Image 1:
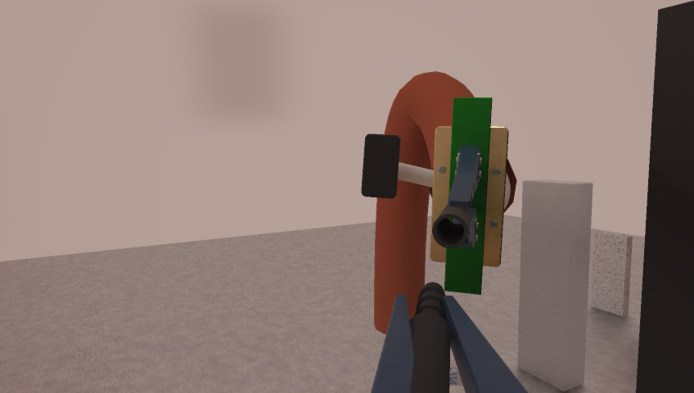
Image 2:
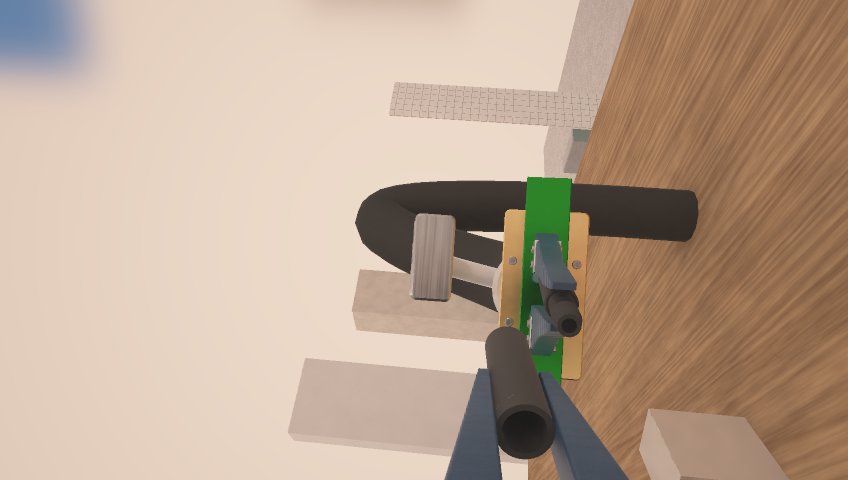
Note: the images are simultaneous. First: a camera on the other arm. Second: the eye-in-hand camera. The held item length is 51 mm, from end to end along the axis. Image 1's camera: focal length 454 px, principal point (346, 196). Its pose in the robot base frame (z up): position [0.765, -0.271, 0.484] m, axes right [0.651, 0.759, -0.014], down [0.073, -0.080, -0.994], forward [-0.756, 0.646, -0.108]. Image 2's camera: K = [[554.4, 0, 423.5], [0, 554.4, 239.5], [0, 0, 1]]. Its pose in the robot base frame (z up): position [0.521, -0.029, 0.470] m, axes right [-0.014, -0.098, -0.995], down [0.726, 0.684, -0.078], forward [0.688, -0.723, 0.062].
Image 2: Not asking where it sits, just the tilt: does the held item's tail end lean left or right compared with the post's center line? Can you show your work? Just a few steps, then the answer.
Leading end at (506, 346)
50 mm back along its center line: (524, 430)
If it were straight, that would be at (503, 415)
The difference has a component of 18.3 px right
At about 4.54 px/mm, that's 18.3 / 4.54 = 4.0 mm
Its tail end leans asin(4.0 / 50) = 5° that way, so its leading end points left
=> right

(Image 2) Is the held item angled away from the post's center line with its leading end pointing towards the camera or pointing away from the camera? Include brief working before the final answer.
If it were straight, the held item would be seen about 17° from end-on
It's seen about 22° from end-on
Its tail end leans 22 - 17 = 5° away from the camera, so its leading end points towards the camera
=> towards

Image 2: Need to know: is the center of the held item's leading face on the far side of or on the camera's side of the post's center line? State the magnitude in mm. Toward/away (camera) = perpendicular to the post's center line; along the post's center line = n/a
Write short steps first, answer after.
Image 2: leading end at (506, 346), post at (569, 325)
Image 1: leading end at (449, 231), post at (433, 292)
Let g be the gap along the axis, d the offset away from image 2's camera, and s the offset to the right in image 2
s ≈ -20.4 mm
In image 2 it looks 0.1 mm out along the axis: 0.28 g + 0.94 d + 0.19 s = 0.1
In image 1 it looks 23.1 mm out along the axis: 0.39 g - 0.13 d - 0.91 s = 23.1
Solving: g = 11.9 mm, d = 0.7 mm
=> far side, 0.7 mm

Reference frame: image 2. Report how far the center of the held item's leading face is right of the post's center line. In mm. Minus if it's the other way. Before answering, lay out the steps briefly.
Leading end at (506, 346), post at (569, 325)
Gap along the axis ≈ 11.8 mm
Pushed straight on, it lands at (506, 335)
Its miss has a component of 63.3 px left
Scale that way ≈ 3.1 px/mm
Offset = 63.3 / 3.1 = 20.4 mm
=> -20.4
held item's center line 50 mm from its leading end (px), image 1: (457, 213)
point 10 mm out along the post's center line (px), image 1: (434, 281)
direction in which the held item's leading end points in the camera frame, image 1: [-0.29, 0.10, -0.95]
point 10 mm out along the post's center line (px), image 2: (572, 334)
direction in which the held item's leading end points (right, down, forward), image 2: [0.06, -0.19, 0.98]
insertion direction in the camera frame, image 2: [0.16, -0.12, 0.98]
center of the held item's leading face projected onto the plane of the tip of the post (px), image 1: (449, 240)

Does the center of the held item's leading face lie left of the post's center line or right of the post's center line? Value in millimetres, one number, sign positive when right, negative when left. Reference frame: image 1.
4.1

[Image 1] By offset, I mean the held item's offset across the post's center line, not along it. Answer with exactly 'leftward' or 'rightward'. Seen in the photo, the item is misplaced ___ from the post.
rightward

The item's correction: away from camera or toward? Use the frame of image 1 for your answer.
Away from the camera.

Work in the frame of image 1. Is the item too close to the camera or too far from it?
Too close
